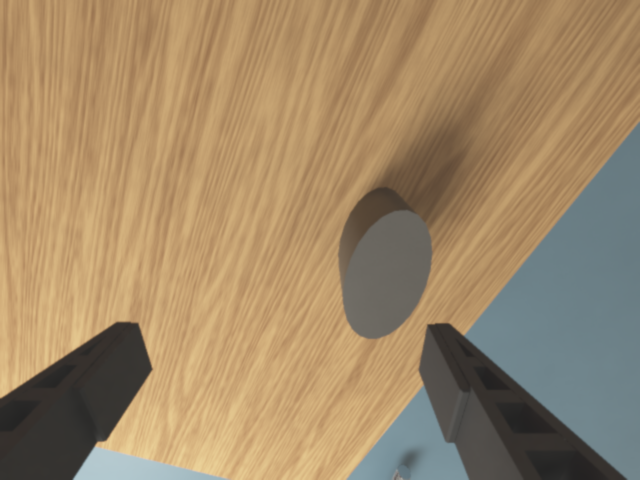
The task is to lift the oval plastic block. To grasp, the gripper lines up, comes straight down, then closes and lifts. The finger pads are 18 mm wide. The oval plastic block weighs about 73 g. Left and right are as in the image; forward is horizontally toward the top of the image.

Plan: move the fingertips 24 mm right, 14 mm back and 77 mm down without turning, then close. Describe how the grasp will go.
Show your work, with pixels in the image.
Open fingertips: [272, 262] and [417, 263]
Their height above the table: 12 mm
Way in: clear.
The fingers overlap it by 28 mm from their tips.
Width at the pads: 37 mm
Once gripped, the pads press on it head-on.
Weight: about 73 g
Center of mass: [378, 260], 6 mm horizontally from the middle of where it's gripped
The pads can hold that.
Answer: It's held firmly, and lifts cleanly.

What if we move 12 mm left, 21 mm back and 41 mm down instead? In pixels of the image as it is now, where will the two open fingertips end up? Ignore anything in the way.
[181, 313] and [359, 314]

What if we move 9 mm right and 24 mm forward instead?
[161, 273] and [472, 275]

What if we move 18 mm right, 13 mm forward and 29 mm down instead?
[231, 261] and [450, 262]

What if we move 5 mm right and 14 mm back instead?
[174, 380] and [432, 381]

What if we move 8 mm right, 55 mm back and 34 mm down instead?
[230, 381] and [398, 382]

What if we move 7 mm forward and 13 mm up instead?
[110, 366] and [443, 367]

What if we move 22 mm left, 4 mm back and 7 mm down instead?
[93, 340] and [344, 341]
